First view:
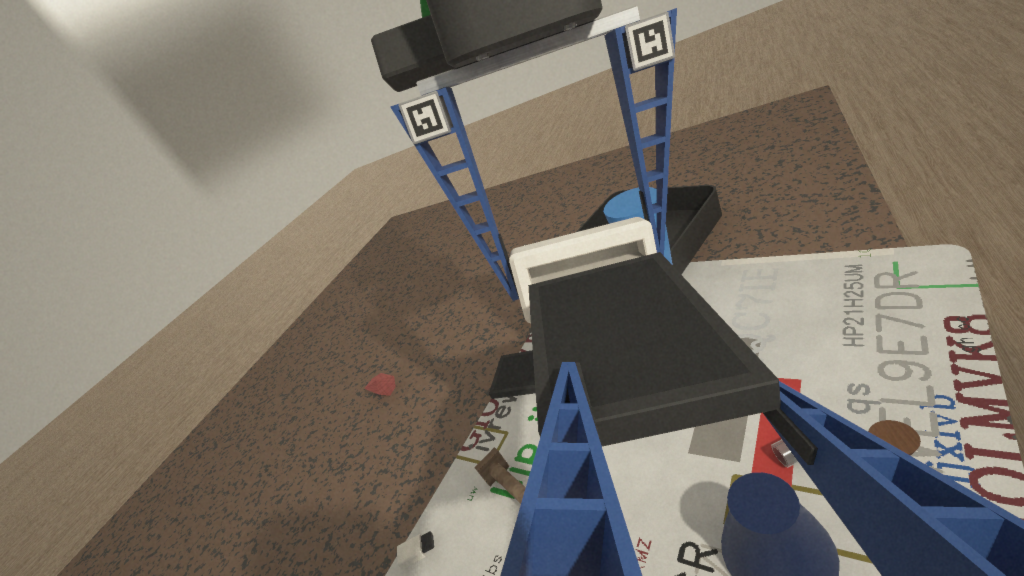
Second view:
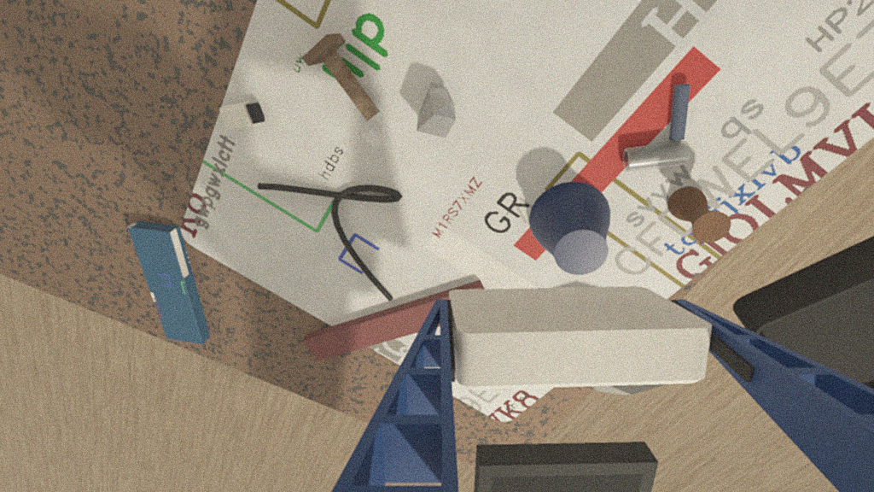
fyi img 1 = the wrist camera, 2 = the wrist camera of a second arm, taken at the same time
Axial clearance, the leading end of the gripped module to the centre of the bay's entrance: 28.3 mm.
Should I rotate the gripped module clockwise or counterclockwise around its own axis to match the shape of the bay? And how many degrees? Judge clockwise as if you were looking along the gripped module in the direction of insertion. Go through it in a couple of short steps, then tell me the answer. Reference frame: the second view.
Across its leading end, its midline runs from [479, 453] to [650, 450]
Matched to the bay, that would run from [479, 454] to [650, 450]
So it's rolled about 0°
Answer: 0 deg

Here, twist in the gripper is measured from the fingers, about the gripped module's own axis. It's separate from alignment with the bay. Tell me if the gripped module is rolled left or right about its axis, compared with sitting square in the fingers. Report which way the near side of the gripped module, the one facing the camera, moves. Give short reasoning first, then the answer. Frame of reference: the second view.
Across its leading end, its midline runs from [479, 453] to [650, 450]
Square in the fingers, that would run from [486, 474] to [635, 432]
So it's rolled about 16° left
Answer: Left

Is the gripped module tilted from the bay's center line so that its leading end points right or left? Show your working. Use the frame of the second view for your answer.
Leading end at [565, 452]
10 mm back along its center line: [562, 476]
If it were straight, that would be at [563, 480]
The difference has a component of 2.0 px left
At about 3.43 px/mm, that's 2.0 / 3.43 = 0.6 mm
Its tail end leans asin(0.6 / 10) = 3° that way, so its leading end points right
Answer: Right

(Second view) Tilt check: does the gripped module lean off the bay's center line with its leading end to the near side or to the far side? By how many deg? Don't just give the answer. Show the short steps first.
Leading end at [565, 452]
10 mm back along its center line: [562, 476]
If it were straight, that would be at [563, 480]
The difference has a component of 2.6 px to the far side
At about 2.31 px/mm, that's 2.6 / 2.31 = 1.1 mm
Its tail end leans asin(1.1 / 10) = 6° that way, so its leading end points to the near side
Answer: 6 deg to the near side
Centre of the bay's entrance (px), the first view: [586, 263]
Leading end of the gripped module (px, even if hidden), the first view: [594, 277]
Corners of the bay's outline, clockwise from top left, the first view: [527, 269], [643, 239], [646, 257], [531, 286]
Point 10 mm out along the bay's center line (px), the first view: [589, 268]
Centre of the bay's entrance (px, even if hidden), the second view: [571, 367]
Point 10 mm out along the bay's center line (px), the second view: [569, 397]
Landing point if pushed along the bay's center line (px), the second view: [571, 367]
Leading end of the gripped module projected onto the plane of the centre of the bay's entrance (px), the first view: [586, 262]
